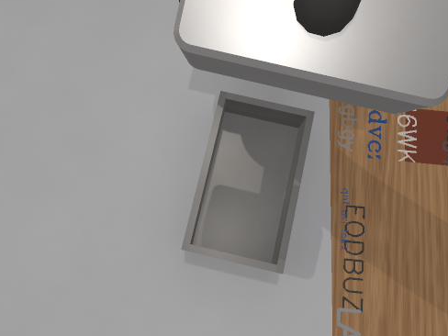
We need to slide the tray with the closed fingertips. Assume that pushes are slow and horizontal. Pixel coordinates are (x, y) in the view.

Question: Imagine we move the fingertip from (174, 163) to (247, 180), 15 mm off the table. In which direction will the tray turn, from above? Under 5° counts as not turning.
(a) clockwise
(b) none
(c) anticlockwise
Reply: b
